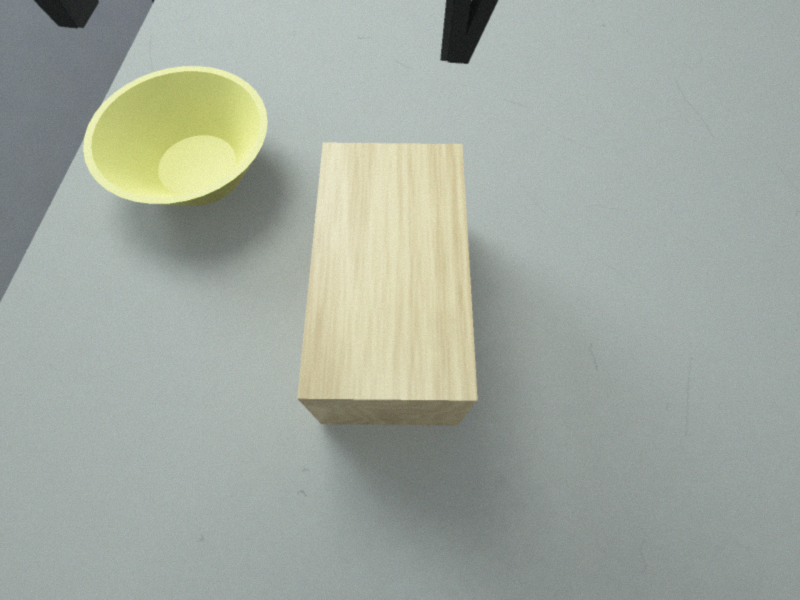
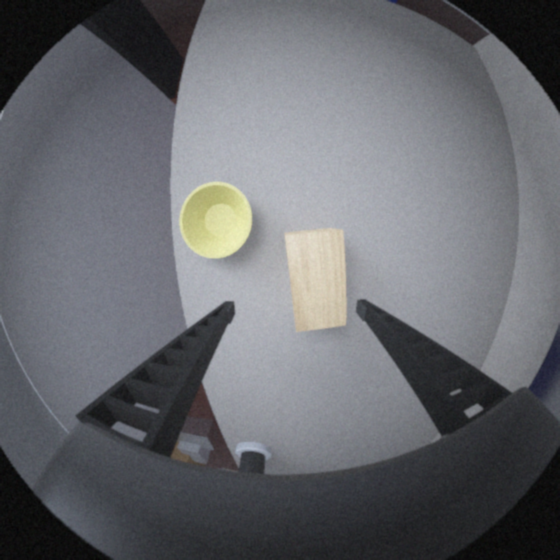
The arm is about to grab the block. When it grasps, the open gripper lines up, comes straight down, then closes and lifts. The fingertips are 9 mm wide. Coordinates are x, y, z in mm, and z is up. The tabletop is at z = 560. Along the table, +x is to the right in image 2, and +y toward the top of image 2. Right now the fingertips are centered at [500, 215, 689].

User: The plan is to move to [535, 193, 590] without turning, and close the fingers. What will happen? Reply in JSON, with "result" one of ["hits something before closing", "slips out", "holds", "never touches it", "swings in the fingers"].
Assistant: {"result": "holds"}

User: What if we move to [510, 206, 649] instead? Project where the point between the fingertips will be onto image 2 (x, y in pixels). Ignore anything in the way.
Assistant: [305, 297]

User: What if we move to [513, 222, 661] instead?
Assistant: [311, 283]
